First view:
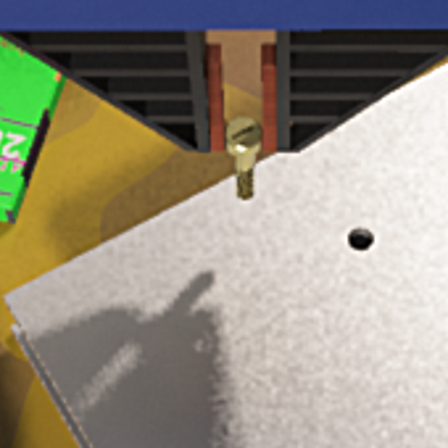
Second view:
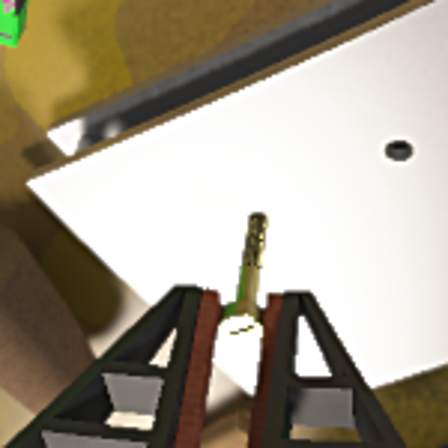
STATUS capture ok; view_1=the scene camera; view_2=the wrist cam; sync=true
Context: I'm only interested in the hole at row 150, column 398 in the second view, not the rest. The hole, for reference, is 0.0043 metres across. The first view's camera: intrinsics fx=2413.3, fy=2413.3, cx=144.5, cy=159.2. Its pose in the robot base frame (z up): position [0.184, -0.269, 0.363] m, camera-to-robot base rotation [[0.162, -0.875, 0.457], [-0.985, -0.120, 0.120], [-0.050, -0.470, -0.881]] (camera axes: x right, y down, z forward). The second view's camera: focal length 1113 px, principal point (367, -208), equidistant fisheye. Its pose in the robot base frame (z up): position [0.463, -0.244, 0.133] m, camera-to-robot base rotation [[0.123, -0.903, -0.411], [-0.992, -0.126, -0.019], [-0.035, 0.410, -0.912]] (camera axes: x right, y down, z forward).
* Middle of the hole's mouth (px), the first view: (360, 239)
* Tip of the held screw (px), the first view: (245, 192)
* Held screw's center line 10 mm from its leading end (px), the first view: (244, 162)
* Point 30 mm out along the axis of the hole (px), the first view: (366, 150)
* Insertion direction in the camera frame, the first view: [0.05, 0.47, 0.88]
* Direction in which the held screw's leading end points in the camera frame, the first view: [0.05, 0.47, 0.88]
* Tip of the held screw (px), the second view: (258, 217)
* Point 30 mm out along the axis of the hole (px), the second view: (395, 313)
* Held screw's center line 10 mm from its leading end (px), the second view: (250, 272)
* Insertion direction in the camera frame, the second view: [0.03, -0.41, 0.91]
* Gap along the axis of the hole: 1.47 cm
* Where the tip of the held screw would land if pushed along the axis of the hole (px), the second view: (270, 144)
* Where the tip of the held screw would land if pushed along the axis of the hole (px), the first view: (246, 234)
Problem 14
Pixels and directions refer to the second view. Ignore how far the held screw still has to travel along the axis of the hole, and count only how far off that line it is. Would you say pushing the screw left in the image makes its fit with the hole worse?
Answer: Yes
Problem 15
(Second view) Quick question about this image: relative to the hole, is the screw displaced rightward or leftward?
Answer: It's displaced leftward.
